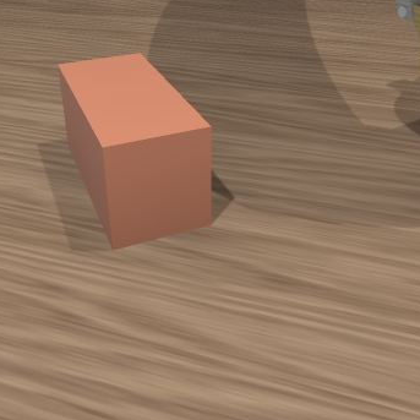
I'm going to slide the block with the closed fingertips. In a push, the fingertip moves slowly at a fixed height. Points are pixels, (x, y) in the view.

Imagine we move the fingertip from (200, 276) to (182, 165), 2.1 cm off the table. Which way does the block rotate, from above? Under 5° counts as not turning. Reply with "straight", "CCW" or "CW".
CCW
